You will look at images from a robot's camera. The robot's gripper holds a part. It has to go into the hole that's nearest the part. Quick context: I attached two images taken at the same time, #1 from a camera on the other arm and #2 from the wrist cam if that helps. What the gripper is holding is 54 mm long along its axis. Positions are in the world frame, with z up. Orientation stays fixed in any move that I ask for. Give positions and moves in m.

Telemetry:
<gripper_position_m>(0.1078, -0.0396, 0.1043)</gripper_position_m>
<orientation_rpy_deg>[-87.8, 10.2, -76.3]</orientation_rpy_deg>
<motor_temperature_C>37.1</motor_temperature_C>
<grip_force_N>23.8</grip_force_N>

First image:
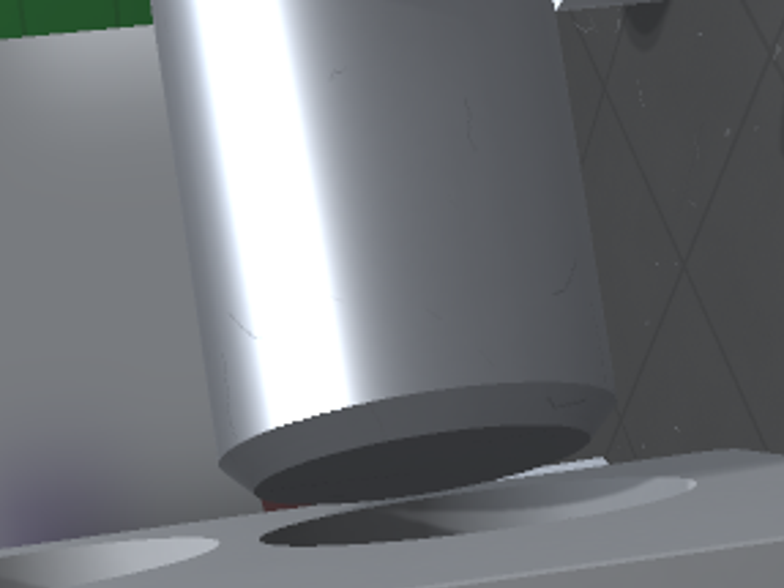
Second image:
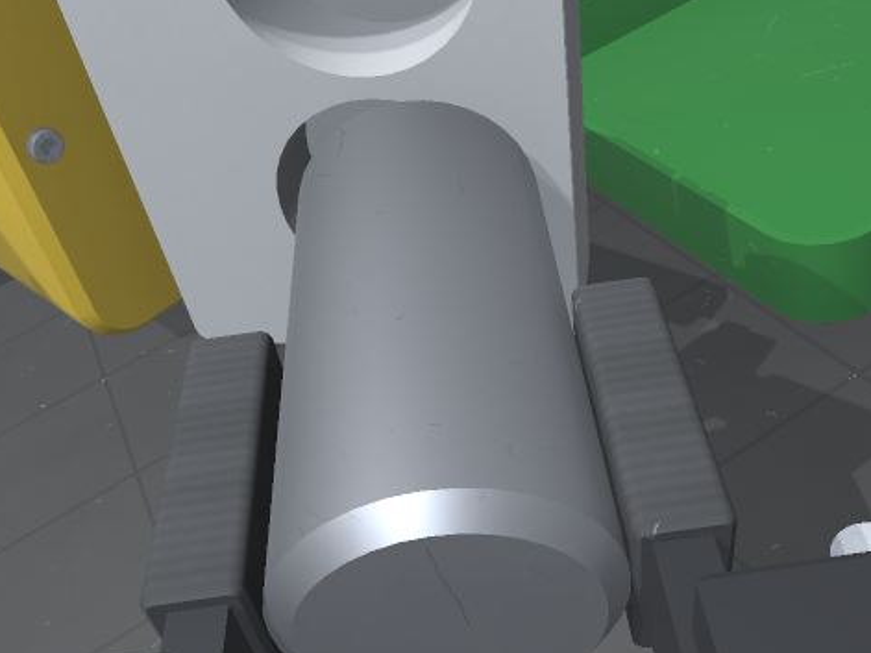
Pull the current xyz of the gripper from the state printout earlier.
(0.1078, -0.0396, 0.1043)
